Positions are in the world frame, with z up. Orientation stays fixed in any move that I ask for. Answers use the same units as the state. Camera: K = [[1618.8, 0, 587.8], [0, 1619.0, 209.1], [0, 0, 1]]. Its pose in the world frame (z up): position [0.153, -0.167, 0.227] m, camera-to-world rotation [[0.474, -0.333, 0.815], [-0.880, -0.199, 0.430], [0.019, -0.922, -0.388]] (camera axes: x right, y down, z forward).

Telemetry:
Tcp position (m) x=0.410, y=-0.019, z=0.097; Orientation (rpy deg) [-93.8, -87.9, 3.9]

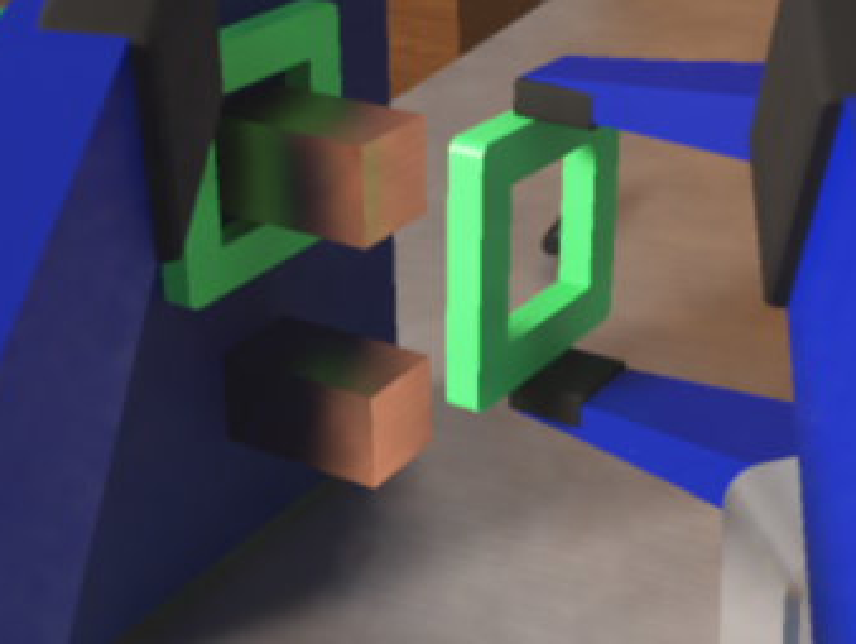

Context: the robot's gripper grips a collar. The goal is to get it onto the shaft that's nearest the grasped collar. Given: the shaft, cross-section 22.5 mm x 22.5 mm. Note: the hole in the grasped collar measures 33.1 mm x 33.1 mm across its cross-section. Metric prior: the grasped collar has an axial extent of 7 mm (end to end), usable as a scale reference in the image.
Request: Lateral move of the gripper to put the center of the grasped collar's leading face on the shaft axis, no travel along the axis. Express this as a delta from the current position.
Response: x=0.000, y=0.000, z=0.005
